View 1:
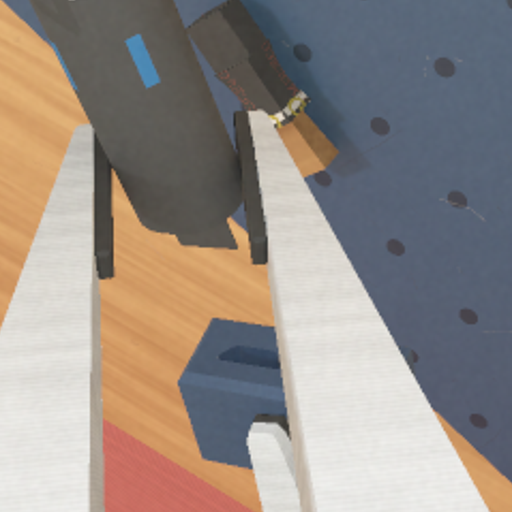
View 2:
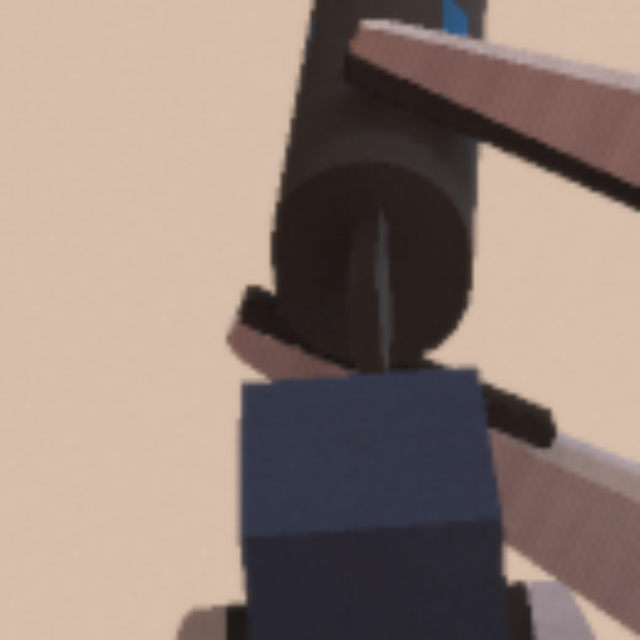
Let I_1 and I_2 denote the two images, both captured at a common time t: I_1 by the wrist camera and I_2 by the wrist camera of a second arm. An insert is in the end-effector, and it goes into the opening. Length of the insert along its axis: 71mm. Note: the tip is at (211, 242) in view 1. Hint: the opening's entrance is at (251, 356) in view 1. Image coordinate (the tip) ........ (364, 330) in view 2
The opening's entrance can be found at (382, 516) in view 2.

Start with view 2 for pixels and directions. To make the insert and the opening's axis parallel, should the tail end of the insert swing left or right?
left
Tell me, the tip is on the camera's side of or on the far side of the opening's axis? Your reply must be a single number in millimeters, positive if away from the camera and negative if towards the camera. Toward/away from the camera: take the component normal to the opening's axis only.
-2
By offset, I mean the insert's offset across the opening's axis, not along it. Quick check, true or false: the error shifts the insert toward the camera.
True
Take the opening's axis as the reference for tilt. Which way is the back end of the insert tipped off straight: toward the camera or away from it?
The back end is tipped toward the camera.
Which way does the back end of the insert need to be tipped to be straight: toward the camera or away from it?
The back end needs to be tipped away from the camera.
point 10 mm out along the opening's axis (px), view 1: (239, 309)
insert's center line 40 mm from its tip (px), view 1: (109, 16)
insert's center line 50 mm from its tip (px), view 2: (399, 26)
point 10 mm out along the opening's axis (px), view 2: (375, 439)
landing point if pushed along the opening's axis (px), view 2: (378, 494)
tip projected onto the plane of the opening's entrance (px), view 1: (243, 354)
